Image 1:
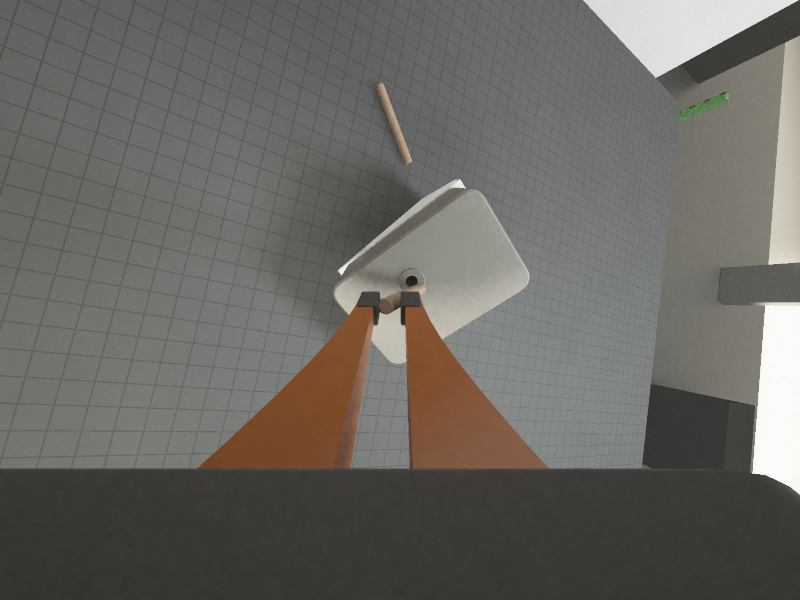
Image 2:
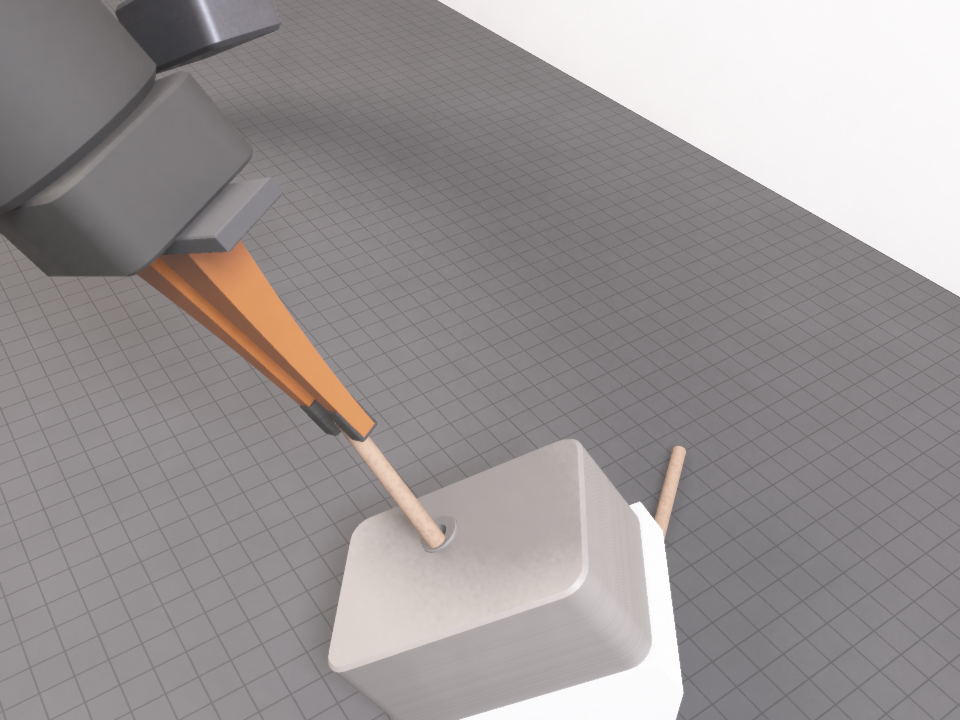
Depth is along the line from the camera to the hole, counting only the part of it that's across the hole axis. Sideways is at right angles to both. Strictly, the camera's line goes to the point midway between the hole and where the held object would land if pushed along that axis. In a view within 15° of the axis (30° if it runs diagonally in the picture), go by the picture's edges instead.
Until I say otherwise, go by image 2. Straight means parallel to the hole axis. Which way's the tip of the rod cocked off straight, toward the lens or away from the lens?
Toward

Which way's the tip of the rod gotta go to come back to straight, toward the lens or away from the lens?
Away

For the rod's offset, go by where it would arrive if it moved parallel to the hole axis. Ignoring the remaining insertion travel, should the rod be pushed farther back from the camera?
Yes.
